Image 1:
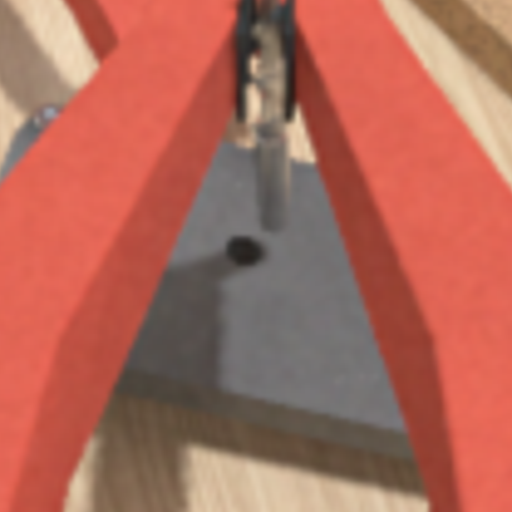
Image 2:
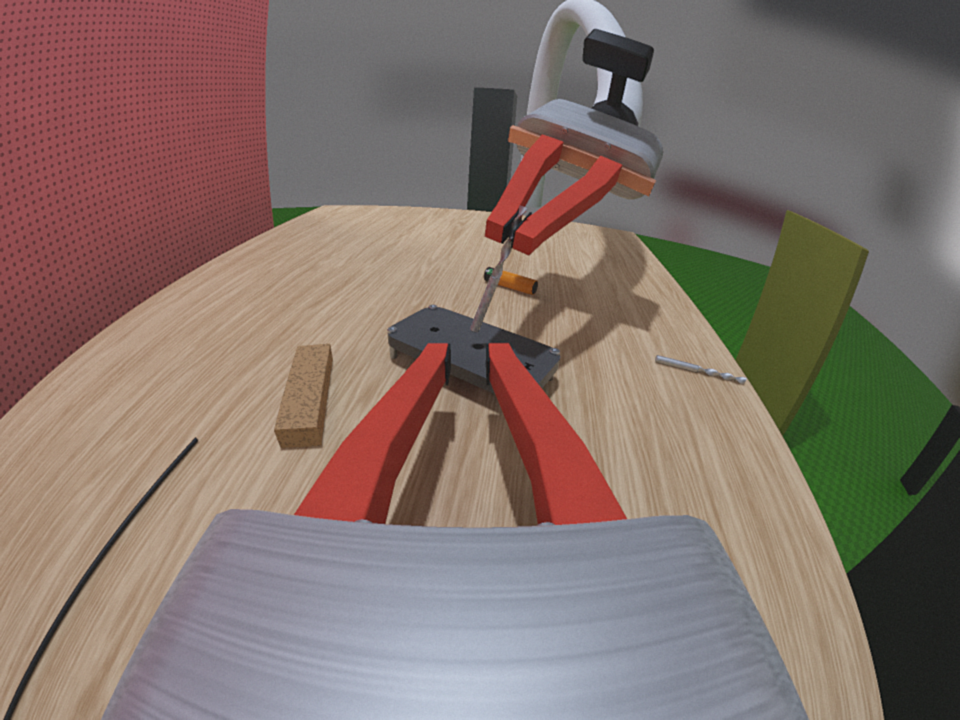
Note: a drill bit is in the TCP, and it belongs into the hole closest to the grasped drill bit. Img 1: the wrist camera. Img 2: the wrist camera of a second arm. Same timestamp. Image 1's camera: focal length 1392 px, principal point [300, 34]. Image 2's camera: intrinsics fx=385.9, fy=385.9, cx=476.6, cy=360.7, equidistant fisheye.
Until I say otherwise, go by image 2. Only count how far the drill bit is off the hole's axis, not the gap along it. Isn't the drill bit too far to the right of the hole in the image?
No
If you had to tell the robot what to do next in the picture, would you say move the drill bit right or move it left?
I'd say move it right.
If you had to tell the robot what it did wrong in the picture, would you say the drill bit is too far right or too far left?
I'd say it's too far left.
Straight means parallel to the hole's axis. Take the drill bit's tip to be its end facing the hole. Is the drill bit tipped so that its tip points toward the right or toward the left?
Its tip points toward the left.
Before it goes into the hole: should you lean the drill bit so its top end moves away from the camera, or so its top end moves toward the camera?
toward
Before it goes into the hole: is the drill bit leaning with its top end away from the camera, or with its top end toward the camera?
away
